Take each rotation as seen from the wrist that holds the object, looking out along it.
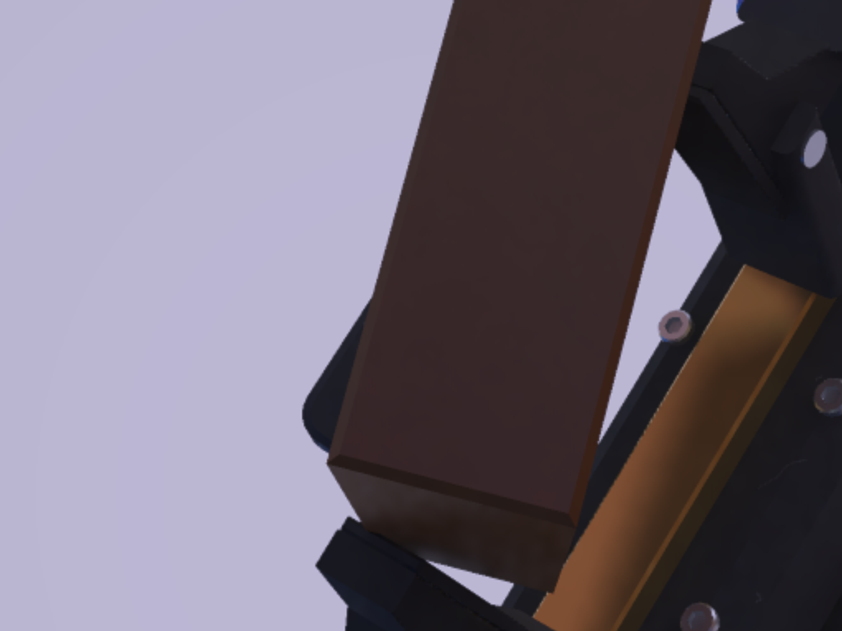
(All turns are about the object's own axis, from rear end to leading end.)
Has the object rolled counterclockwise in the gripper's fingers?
no
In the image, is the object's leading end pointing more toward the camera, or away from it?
toward
